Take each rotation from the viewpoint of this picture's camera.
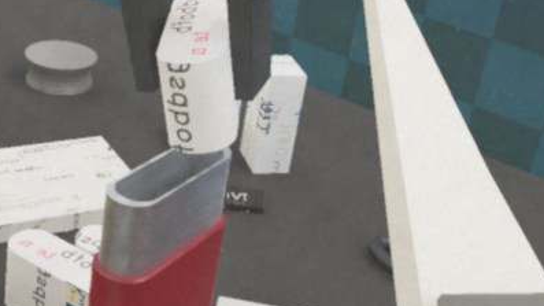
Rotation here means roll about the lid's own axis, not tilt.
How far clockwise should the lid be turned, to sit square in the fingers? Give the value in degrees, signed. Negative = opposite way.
15.5
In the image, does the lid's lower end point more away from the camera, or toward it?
away
